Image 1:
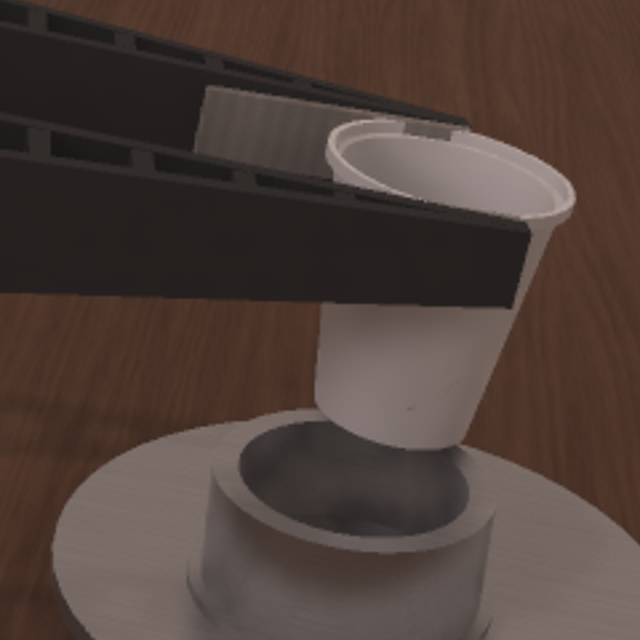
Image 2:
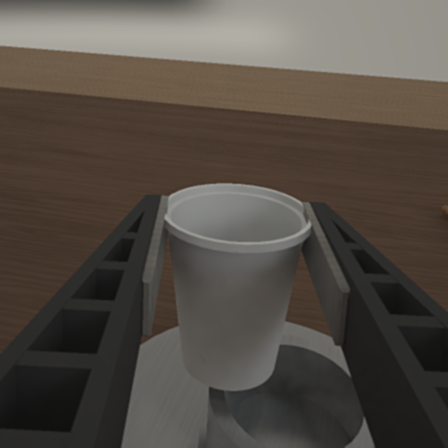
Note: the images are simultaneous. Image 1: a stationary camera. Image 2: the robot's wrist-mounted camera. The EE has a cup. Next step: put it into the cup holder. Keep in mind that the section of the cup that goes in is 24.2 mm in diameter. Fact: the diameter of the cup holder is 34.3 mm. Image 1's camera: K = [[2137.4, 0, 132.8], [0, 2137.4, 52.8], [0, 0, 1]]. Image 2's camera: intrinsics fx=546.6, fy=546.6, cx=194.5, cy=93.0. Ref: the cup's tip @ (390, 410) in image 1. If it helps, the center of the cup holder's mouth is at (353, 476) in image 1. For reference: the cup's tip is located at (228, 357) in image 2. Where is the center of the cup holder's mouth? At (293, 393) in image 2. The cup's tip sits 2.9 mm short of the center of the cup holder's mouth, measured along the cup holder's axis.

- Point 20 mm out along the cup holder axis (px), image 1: (370, 354)
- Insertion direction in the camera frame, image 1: [-0.09, 0.95, 0.31]
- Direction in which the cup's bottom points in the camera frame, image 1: [-0.18, 0.94, 0.30]
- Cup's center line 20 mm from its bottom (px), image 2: (232, 287)
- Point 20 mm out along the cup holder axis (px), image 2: (300, 326)
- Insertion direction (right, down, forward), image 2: [-0.04, 0.96, 0.28]
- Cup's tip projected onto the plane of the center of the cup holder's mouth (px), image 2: (227, 366)
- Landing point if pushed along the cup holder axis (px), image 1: (388, 427)
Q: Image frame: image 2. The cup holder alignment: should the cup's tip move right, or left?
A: Right
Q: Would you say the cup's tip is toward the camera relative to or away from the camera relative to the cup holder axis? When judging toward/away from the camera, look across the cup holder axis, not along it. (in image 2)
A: Away
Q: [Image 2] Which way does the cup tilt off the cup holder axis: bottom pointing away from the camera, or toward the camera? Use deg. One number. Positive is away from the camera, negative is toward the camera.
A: -5.5
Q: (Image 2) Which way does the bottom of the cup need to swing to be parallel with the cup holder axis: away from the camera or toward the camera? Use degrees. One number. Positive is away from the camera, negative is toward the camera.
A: 5.5
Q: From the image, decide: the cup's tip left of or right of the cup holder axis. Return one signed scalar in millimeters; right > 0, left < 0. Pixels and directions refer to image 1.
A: 4
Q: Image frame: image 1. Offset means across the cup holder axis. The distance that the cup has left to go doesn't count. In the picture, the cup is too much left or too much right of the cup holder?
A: Too much right
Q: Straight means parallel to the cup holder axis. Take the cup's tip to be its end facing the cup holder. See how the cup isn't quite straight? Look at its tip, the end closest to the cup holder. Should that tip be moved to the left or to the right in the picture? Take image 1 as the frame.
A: Right
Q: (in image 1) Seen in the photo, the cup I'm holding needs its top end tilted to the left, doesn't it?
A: Yes
